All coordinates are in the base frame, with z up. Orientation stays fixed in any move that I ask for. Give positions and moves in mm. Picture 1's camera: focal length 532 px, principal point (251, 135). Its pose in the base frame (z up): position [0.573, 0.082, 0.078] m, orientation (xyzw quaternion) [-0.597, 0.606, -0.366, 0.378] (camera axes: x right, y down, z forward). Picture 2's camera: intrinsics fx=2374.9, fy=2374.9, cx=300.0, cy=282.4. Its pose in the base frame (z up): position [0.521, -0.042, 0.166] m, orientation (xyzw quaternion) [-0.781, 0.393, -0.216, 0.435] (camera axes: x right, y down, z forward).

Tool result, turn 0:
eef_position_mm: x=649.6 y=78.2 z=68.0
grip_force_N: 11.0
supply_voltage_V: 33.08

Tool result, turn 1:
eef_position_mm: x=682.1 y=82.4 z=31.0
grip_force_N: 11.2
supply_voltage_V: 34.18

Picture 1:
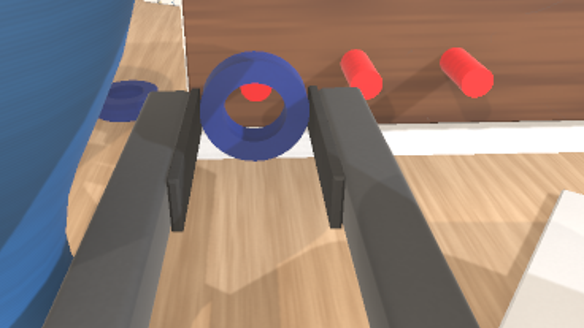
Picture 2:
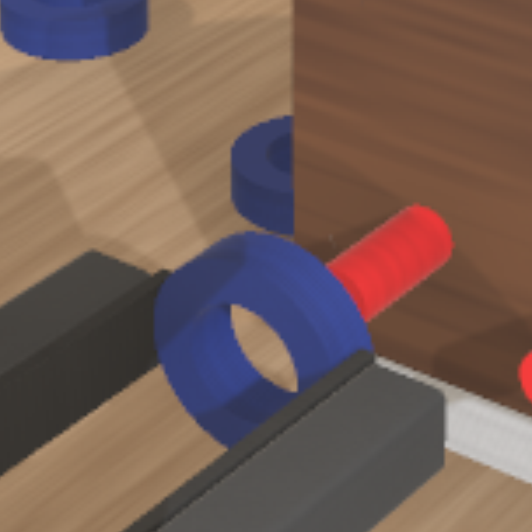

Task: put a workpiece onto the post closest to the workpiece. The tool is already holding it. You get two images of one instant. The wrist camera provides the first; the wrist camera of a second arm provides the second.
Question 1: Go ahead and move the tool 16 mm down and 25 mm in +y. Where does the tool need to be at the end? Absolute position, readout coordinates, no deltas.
x=682.1 y=107.4 z=15.0
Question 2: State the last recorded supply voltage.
34.18 V
